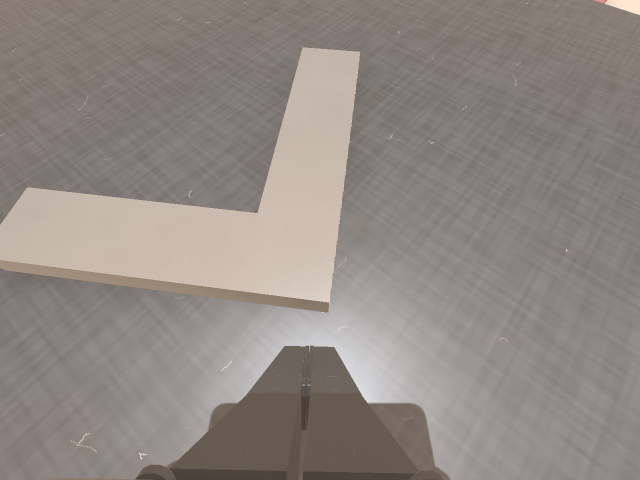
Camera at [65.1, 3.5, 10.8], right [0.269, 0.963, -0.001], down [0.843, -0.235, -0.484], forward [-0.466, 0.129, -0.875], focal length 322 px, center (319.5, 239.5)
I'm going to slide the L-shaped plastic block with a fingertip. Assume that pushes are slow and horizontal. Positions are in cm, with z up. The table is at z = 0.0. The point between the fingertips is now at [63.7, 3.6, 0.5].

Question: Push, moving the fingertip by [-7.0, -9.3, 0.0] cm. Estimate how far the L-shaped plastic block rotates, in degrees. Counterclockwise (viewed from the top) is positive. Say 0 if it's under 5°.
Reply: -8

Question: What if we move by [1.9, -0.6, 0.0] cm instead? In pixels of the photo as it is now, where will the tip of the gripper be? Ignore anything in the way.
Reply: [305, 440]
